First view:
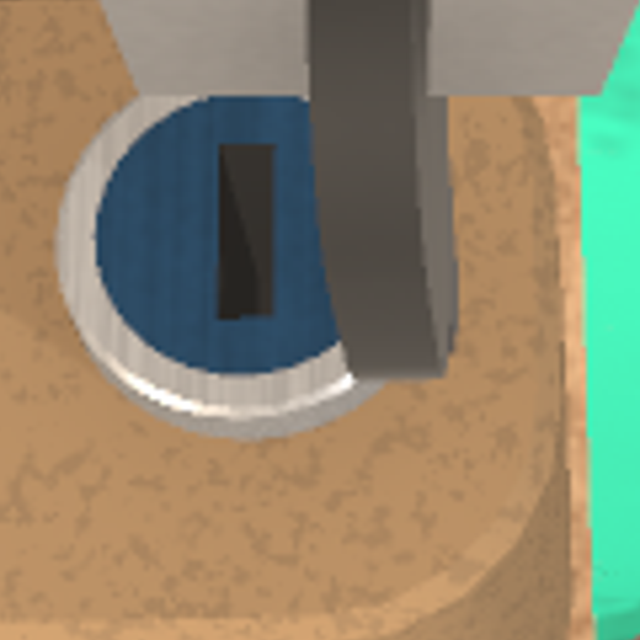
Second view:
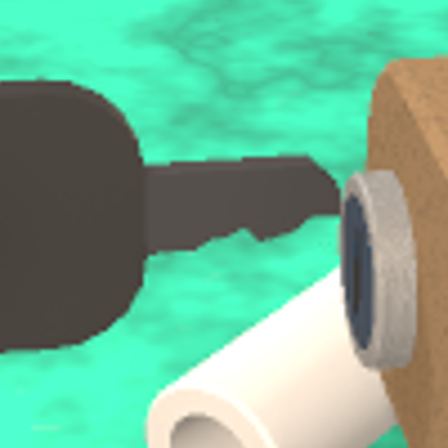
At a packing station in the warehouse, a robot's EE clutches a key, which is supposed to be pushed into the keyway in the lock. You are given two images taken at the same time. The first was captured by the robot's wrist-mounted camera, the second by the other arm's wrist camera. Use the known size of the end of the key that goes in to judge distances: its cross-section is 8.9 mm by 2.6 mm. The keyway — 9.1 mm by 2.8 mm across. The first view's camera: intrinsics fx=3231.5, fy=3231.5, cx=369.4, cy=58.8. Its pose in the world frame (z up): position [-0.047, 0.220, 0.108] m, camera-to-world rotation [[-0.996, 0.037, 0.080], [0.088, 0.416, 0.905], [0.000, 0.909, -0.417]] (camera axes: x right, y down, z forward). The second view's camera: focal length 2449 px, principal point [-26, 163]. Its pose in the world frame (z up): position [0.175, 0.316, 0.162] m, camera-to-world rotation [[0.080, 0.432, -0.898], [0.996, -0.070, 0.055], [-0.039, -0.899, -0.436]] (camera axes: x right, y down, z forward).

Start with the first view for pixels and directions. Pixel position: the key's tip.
[431, 288]

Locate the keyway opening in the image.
[246, 230]

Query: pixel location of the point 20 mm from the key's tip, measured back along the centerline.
[405, 122]

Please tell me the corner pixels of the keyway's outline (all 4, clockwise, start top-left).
[219, 144], [276, 143], [273, 318], [216, 319]

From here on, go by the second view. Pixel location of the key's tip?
[338, 198]

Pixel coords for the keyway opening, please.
[357, 271]

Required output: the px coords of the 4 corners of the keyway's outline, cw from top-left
[356, 222], [362, 235], [359, 320], [353, 306]

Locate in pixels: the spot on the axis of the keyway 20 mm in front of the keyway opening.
[149, 284]

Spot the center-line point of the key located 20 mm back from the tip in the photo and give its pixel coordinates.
[135, 211]

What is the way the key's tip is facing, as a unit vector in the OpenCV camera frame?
[1.00, -0.06, 0.04]

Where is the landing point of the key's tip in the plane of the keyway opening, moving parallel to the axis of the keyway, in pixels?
[340, 198]

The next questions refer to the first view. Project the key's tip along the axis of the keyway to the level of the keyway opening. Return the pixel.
[431, 289]

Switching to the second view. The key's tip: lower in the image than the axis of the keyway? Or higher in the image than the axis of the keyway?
higher

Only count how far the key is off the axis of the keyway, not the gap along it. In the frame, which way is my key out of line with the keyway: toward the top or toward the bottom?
top

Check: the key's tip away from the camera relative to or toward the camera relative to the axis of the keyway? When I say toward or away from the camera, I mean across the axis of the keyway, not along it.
away

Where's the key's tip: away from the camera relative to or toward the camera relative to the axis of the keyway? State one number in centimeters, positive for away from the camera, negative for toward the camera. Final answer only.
0.64
